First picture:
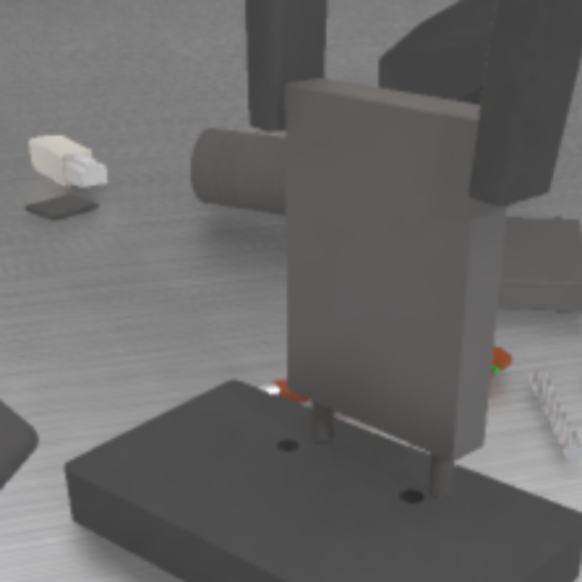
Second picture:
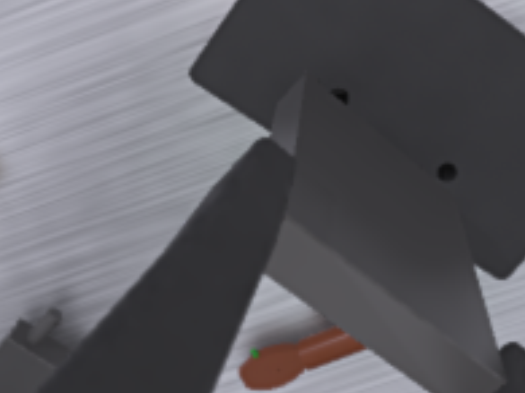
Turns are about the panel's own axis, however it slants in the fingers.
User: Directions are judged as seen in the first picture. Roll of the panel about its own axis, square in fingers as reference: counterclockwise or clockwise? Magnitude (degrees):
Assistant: 0°

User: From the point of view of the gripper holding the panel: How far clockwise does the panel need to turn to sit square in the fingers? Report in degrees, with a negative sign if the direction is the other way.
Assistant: 0

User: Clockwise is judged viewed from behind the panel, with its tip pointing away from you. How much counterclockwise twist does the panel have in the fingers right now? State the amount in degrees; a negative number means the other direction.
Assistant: 0

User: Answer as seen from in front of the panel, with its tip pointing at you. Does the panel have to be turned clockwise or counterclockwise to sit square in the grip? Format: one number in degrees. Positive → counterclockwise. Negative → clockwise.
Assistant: 0
